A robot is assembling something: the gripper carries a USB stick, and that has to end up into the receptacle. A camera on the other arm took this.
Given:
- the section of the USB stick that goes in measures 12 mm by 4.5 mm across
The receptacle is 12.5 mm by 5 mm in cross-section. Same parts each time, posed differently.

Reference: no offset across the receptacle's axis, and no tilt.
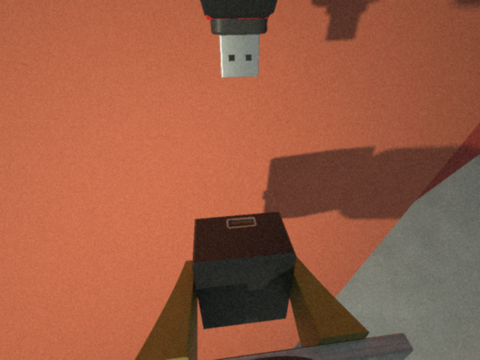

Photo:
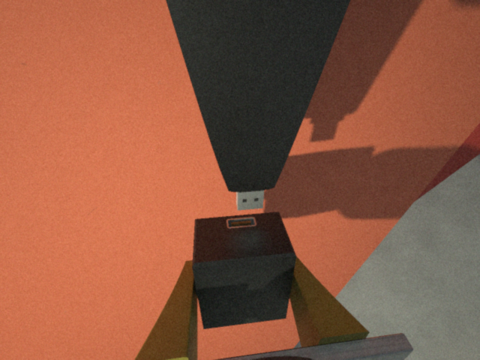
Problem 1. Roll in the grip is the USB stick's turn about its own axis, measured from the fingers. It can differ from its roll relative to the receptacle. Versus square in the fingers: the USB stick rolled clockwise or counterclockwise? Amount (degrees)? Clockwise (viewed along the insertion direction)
0.0 degrees
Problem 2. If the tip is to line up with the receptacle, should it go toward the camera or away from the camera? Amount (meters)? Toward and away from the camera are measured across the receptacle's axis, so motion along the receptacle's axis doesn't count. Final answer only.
Toward, 0.0025 m
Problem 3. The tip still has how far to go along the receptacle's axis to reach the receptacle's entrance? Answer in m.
0.0077 m

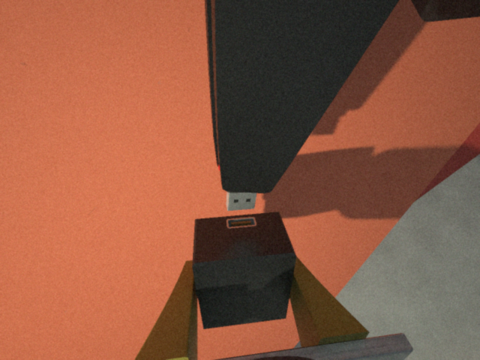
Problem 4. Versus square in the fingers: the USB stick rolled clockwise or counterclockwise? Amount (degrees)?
Counterclockwise, 0.2 degrees
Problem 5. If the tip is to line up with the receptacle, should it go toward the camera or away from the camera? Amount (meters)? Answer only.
Away, 0.0027 m
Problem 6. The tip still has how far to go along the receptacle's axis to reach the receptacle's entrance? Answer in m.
0.0118 m

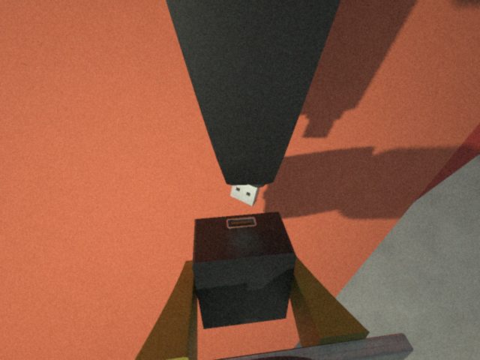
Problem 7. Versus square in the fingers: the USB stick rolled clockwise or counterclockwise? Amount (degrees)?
Clockwise, 29.7 degrees
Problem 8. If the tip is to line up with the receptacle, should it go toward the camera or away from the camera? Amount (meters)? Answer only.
Toward, 0.0050 m
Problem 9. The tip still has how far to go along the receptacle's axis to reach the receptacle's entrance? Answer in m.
0.0103 m

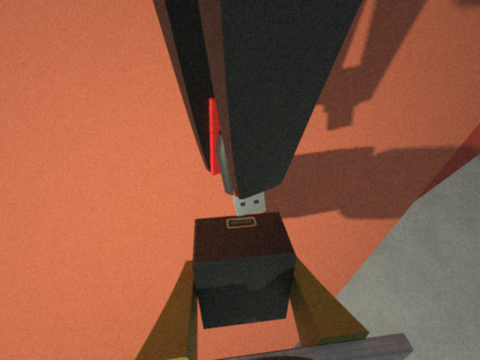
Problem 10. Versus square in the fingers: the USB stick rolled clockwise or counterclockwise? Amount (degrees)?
Clockwise, 29.2 degrees
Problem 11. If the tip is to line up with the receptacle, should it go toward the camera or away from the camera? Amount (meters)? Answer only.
Away, 0.0095 m
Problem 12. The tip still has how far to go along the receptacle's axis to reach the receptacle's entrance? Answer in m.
0.0153 m

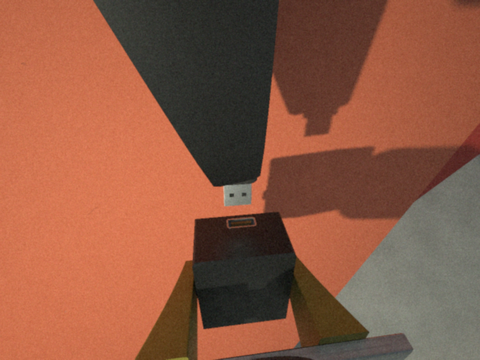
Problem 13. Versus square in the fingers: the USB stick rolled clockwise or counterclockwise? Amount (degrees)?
0.0 degrees
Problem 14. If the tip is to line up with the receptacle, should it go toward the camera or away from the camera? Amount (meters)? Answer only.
Away, 0.0002 m
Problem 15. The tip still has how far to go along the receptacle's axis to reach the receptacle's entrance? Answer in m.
0.0120 m

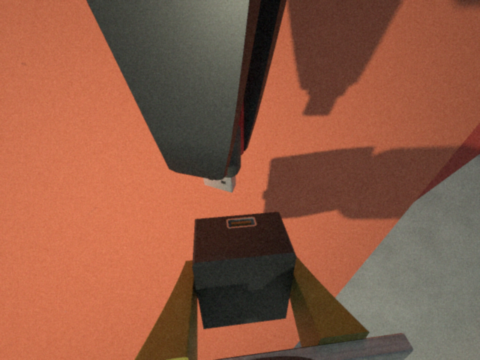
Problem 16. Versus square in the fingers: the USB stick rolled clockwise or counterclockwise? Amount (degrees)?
Counterclockwise, 1.2 degrees
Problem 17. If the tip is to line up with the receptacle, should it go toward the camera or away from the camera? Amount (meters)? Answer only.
Away, 0.0050 m
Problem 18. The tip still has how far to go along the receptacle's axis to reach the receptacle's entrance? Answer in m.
0.0253 m
